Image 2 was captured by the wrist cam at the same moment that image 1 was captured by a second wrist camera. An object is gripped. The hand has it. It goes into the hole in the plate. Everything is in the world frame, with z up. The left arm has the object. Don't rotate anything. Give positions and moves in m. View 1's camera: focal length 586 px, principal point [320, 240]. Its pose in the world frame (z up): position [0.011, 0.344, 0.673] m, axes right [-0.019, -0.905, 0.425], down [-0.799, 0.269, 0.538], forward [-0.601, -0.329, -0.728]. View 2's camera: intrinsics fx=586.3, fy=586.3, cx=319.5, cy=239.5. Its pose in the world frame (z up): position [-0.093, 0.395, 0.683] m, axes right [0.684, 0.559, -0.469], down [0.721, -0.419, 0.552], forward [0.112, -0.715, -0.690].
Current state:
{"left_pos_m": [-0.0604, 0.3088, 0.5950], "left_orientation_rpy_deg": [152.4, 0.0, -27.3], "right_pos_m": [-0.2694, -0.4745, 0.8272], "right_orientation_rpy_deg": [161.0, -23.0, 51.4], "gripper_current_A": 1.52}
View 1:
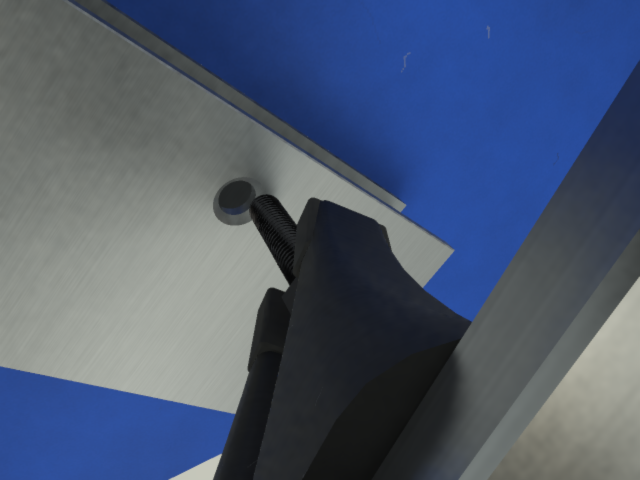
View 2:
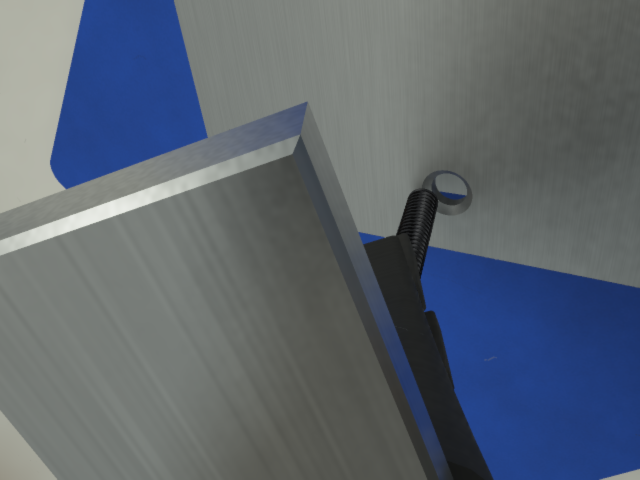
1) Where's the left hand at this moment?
[-0.0604, 0.3088, 0.5950]
